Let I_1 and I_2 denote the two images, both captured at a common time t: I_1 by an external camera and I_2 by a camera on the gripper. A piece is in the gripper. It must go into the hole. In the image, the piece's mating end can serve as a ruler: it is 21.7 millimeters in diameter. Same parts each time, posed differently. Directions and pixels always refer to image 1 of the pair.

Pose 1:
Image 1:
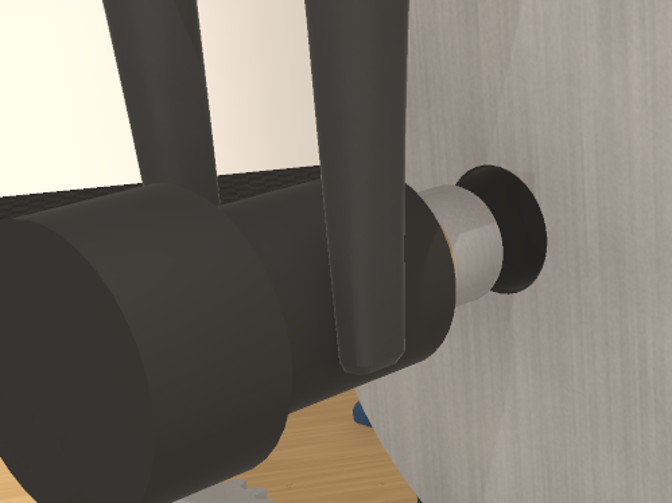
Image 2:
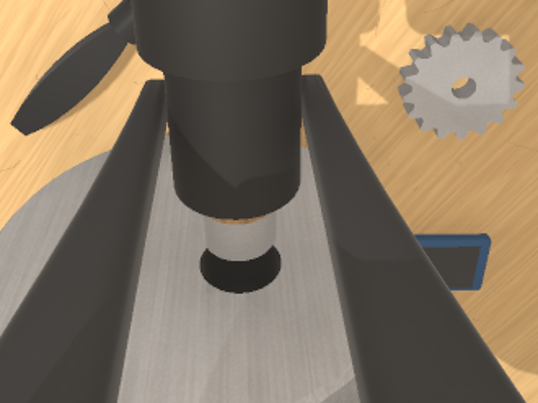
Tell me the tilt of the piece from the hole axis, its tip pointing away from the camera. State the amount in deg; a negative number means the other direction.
0

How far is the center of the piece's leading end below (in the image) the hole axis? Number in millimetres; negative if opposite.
0.0

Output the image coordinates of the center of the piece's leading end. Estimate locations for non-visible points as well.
(460, 242)

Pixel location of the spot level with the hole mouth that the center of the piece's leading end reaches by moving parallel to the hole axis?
(496, 230)

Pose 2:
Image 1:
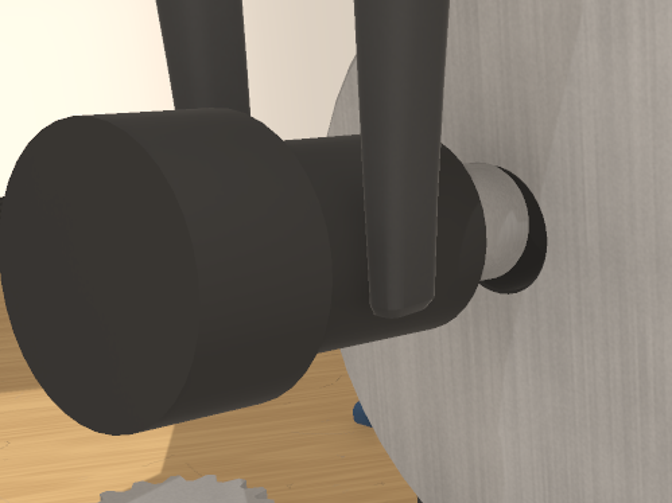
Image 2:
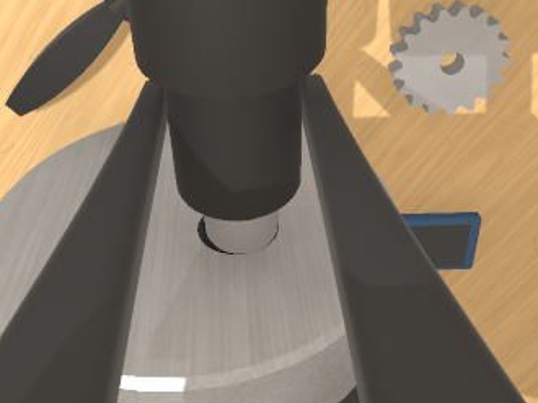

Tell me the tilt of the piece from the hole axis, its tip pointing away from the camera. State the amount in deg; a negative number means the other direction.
3

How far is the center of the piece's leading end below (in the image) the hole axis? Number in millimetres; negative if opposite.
-2.3

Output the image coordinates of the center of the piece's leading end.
(485, 220)

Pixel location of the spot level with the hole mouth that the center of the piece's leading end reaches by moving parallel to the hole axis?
(490, 218)

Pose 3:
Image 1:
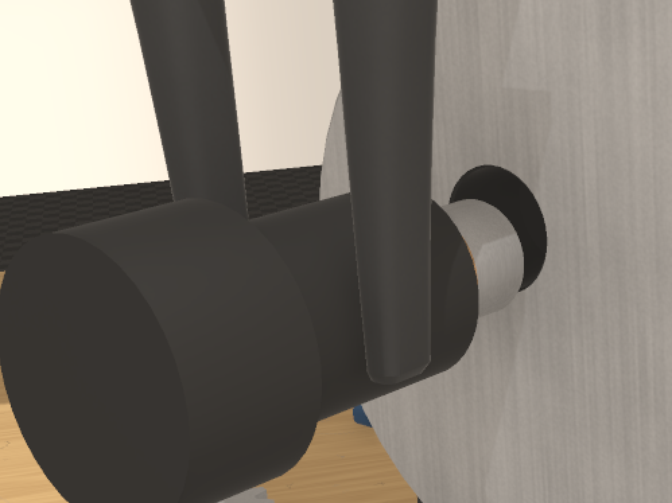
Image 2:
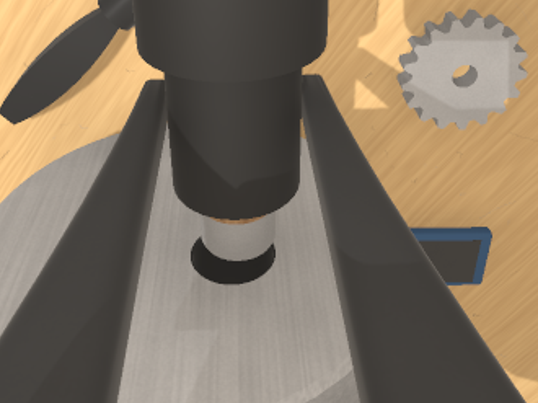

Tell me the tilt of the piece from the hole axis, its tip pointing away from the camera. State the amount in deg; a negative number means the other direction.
0

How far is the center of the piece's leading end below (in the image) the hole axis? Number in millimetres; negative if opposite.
3.5

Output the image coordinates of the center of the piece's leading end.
(482, 254)

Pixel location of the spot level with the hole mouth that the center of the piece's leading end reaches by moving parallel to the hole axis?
(491, 251)

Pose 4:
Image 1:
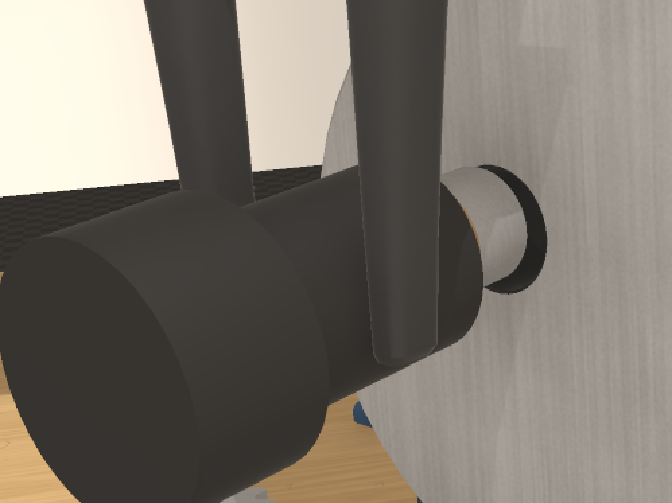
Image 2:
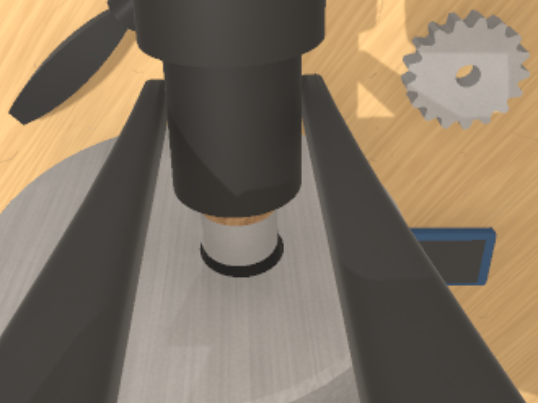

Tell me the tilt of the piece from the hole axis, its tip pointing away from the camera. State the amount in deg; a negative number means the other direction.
-1

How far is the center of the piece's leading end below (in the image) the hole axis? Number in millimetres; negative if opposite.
-2.1

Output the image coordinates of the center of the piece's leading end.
(483, 222)

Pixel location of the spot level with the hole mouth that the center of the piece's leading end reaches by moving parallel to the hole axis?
(497, 217)
